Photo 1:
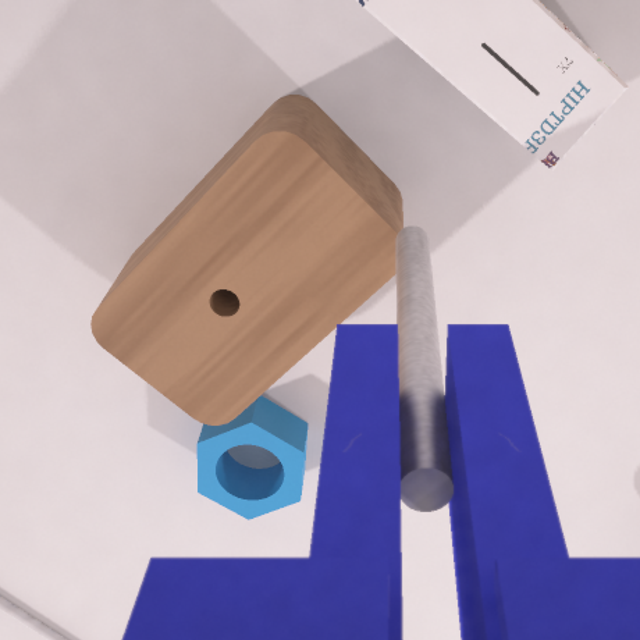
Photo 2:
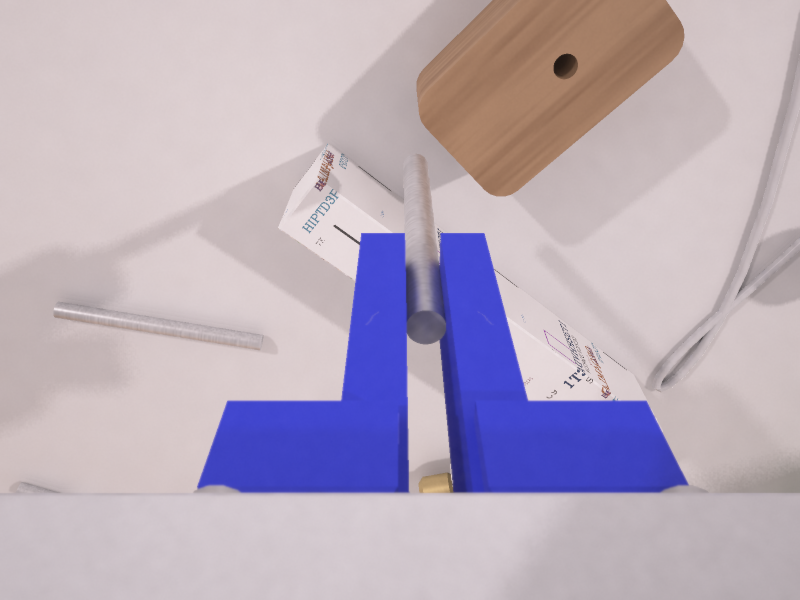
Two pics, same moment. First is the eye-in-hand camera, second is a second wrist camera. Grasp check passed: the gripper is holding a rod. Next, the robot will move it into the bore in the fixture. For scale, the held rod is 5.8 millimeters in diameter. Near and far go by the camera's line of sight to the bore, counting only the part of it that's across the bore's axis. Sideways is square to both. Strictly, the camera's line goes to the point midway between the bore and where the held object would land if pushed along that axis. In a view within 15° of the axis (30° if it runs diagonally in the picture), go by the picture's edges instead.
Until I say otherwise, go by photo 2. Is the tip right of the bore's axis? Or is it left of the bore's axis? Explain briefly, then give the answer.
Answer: Tip at (415, 165), bore at (565, 66)
Gap along the axis ≈ 16.8 mm
Pushed straight in, it lands at (414, 144)
Its miss has a component of 170.3 px left
Scale that way ≈ 4.1 px/mm
Offset = 170.3 / 4.1 = 41.5 mm
Answer: Left
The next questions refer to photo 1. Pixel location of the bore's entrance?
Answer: (224, 303)
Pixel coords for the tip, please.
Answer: (412, 241)
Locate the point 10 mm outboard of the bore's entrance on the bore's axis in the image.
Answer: (216, 325)
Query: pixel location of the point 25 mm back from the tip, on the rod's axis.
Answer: (415, 303)
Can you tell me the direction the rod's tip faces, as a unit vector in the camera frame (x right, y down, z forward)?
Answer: [0.00, -0.53, 0.85]
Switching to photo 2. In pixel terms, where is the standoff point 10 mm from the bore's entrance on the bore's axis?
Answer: (575, 74)
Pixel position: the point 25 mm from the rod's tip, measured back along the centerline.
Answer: (418, 205)
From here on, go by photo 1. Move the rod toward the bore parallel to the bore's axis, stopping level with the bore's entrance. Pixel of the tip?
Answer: (410, 208)
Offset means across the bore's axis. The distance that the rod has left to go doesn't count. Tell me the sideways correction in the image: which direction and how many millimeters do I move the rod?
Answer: Left, 31.7 mm
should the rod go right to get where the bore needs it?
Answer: no
